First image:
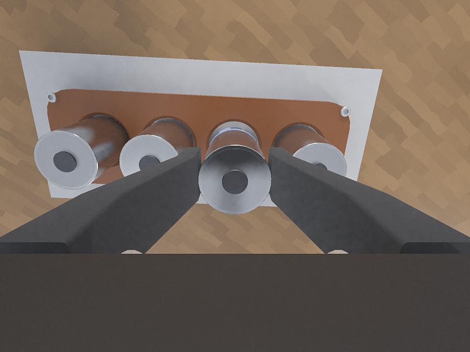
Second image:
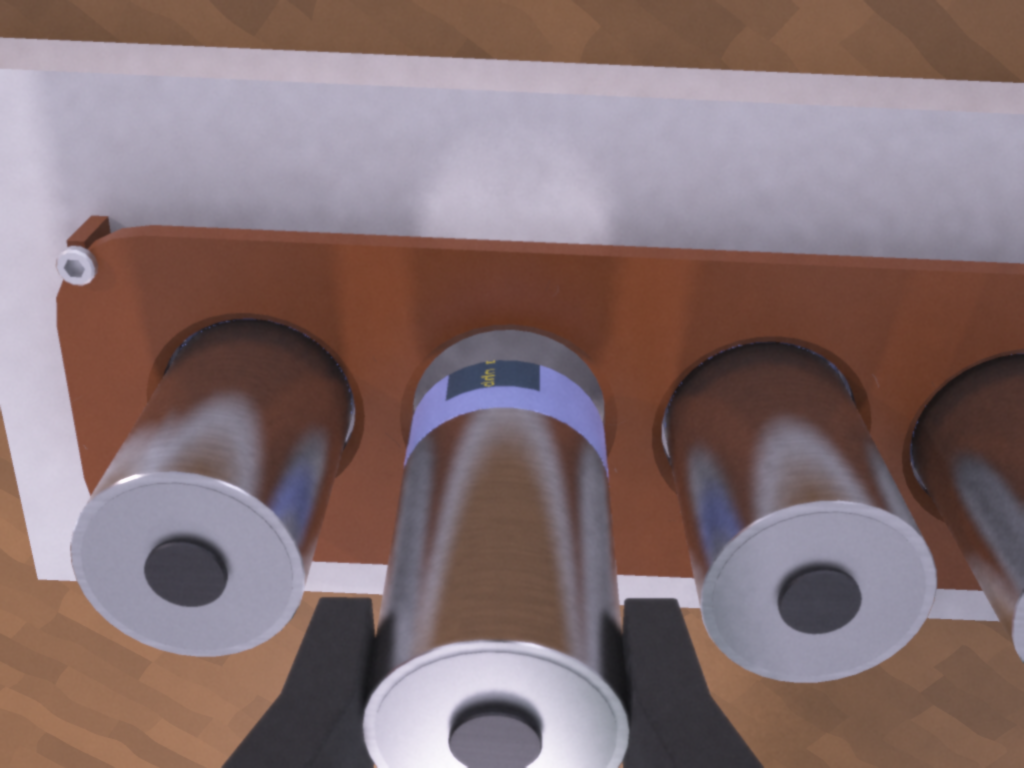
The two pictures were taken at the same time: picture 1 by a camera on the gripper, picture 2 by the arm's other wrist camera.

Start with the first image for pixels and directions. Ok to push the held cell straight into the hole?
No. Tilt the held cell's tail end 4° further from the camera, pivoting on its tip. Shift the held cell 1 mm nearer to the camera. Then guide it straight in.
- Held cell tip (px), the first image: (234, 152)
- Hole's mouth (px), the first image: (233, 146)
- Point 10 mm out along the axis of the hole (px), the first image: (233, 150)
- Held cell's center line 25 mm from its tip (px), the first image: (234, 161)
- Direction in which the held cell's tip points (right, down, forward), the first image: [-0.01, -0.29, 0.96]
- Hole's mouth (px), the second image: (508, 422)
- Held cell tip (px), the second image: (507, 441)
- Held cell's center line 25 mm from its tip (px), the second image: (503, 540)
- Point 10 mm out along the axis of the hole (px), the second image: (507, 453)
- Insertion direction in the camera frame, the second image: [0.02, -0.49, 0.87]
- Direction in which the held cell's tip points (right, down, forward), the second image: [0.02, -0.55, 0.83]
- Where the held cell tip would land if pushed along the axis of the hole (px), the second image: (507, 416)
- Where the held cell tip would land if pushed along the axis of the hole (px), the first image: (233, 148)

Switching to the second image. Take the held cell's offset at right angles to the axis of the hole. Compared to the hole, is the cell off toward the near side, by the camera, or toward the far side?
Toward the near side, 1 mm.
